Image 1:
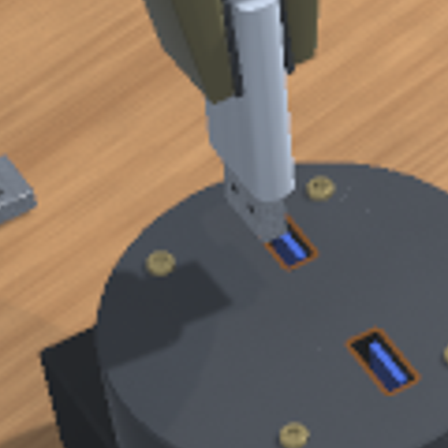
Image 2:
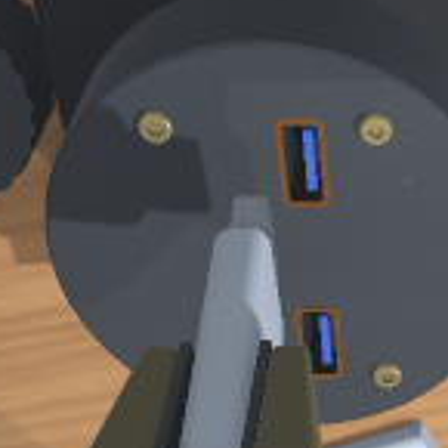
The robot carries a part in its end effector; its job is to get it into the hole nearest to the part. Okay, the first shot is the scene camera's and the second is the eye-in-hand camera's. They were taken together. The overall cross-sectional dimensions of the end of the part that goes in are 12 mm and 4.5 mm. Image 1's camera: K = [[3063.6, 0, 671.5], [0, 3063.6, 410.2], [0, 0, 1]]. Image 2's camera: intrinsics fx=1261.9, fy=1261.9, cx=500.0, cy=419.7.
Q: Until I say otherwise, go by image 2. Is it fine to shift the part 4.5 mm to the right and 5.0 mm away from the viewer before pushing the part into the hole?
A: No. That move goes the wrong way. Swing the part's rear end 2.3° to the left, pivoting on its leading end. Move the part 4.5 mm to the right and 5.0 mm toward the viewer. Then slide it straight in.
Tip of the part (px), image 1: (257, 217)
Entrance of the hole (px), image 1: (283, 238)
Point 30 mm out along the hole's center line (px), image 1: (263, 110)
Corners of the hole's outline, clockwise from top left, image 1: (251, 221), (277, 209), (314, 254), (288, 267)
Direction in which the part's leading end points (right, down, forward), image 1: [-0.03, 0.65, 0.76]
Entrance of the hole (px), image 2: (303, 163)
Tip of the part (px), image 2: (257, 232)
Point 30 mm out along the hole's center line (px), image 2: (282, 289)
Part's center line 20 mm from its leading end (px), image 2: (245, 323)
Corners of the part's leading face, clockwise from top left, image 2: (234, 195), (267, 194), (278, 267), (246, 268)
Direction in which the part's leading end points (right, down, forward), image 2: [-0.07, -0.68, 0.73]
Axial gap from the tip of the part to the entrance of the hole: 11.7 mm
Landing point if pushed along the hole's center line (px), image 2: (266, 186)
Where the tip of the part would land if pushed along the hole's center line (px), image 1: (264, 265)
